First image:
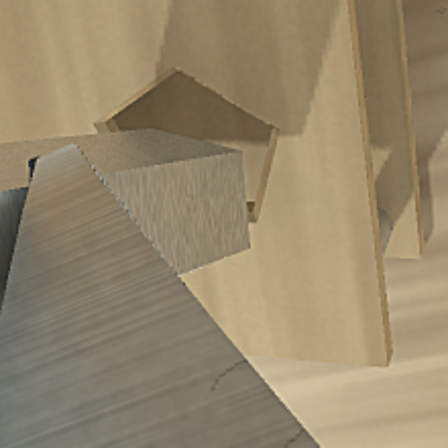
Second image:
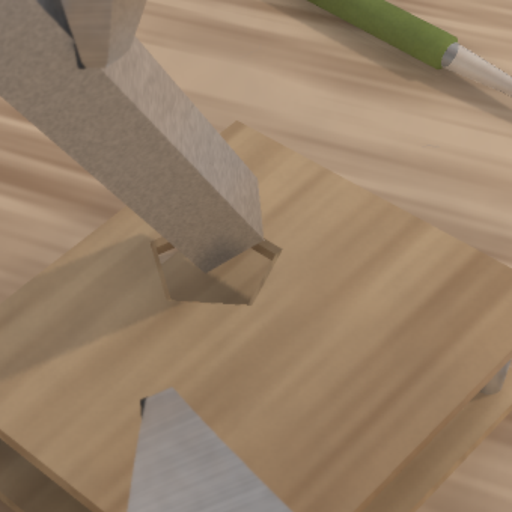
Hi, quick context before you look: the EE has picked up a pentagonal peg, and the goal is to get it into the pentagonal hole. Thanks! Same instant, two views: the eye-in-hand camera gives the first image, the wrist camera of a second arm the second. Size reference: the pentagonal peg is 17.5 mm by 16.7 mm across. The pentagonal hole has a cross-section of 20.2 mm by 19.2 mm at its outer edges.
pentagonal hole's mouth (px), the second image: (213, 261)
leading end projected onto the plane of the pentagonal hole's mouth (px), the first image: (199, 166)
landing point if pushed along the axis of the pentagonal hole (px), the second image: (216, 252)
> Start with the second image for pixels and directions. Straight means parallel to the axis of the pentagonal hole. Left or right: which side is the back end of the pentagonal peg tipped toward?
Left
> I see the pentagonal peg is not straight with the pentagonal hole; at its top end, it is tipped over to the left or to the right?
It is tipped to the left.
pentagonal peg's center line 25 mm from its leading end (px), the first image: (111, 221)
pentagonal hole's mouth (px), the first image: (188, 153)
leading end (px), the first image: (181, 203)
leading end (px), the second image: (217, 220)
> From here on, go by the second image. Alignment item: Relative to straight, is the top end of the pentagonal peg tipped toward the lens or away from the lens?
The top end is tipped 24° toward the lens.
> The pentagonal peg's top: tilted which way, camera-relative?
Toward the camera.
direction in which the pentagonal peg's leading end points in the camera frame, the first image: [0.38, -0.03, 0.92]
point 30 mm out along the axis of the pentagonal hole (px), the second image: (217, 119)
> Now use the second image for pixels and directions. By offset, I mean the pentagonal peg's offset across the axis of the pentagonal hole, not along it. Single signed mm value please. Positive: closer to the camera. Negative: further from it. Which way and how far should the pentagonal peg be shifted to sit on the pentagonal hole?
2.1
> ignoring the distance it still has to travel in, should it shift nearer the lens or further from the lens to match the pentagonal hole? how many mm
nearer the lens, 2.1 mm
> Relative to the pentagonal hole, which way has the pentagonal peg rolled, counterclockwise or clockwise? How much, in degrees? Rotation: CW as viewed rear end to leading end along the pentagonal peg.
24° counterclockwise
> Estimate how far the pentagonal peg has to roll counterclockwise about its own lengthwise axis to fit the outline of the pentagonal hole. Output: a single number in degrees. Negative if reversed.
-24
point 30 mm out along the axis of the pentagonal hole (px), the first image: (107, 315)
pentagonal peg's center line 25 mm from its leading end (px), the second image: (155, 159)
